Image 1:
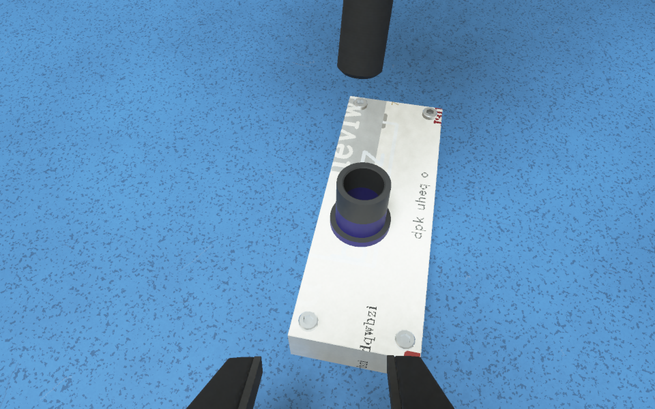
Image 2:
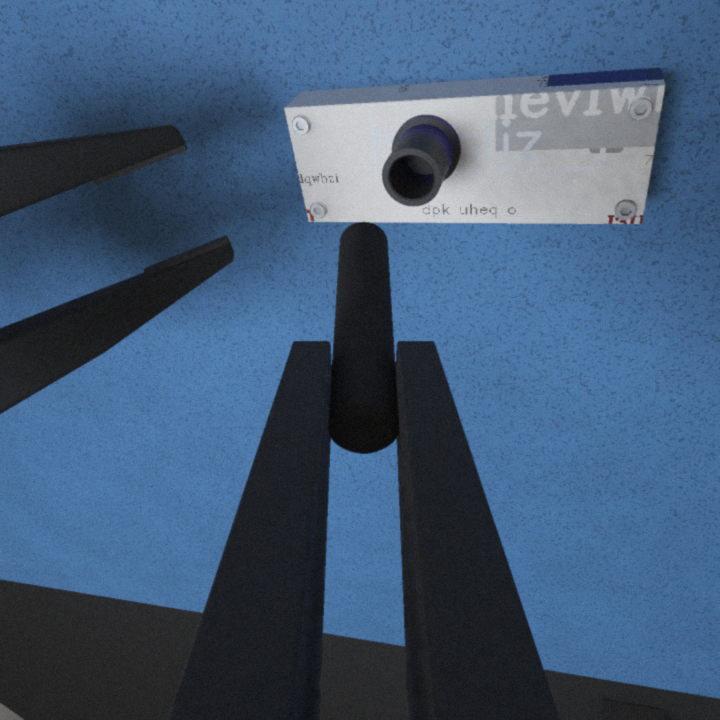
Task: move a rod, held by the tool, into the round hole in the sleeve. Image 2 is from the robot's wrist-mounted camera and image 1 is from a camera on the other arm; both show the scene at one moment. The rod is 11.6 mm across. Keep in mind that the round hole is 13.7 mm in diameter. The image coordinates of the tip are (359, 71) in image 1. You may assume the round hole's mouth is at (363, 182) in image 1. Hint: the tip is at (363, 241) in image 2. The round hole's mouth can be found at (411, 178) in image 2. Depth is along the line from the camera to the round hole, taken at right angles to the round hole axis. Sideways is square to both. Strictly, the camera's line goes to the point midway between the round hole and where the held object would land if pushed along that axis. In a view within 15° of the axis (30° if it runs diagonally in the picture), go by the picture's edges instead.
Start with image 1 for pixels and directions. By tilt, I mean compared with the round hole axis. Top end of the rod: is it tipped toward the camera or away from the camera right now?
away
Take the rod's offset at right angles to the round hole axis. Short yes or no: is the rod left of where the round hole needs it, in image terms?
Yes
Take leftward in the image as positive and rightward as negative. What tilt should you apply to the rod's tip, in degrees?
-3°
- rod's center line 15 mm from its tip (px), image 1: (366, 11)
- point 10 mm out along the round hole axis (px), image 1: (365, 163)
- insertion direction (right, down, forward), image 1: [0.00, 0.59, 0.81]
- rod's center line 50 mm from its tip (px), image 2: (363, 381)
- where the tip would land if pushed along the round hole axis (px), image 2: (407, 165)
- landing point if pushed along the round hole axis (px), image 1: (351, 182)
